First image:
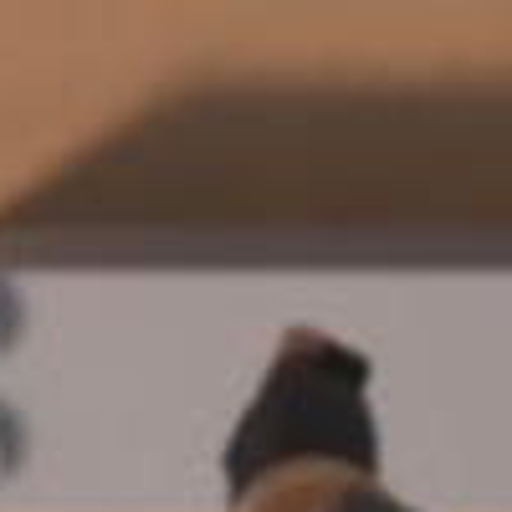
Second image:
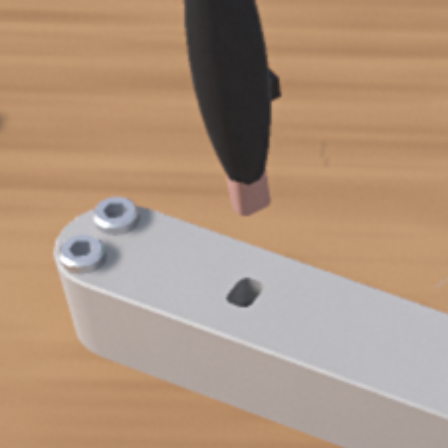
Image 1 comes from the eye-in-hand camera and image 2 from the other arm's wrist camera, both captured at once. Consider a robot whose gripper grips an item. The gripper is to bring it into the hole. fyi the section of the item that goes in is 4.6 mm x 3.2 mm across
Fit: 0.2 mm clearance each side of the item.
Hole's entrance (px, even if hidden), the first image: (304, 398)
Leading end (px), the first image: (297, 363)
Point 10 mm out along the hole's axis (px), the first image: (303, 438)
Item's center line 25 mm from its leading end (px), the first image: (303, 484)
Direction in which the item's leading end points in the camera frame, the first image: [-0.01, -0.35, 0.94]
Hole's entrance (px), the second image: (245, 292)
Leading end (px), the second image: (251, 204)
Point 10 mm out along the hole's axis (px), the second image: (235, 234)
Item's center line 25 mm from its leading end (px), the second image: (225, 40)
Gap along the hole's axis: 11 mm
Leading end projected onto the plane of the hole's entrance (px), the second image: (261, 267)
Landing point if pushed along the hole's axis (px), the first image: (298, 323)
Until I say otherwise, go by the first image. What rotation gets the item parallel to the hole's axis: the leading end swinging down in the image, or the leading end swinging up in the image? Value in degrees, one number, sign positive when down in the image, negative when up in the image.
1
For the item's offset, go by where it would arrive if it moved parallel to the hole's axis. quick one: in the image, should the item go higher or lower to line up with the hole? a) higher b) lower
b
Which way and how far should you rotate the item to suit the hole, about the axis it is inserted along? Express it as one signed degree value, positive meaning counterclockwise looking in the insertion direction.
+27°
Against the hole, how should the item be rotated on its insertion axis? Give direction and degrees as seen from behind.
Anticlockwise 27°
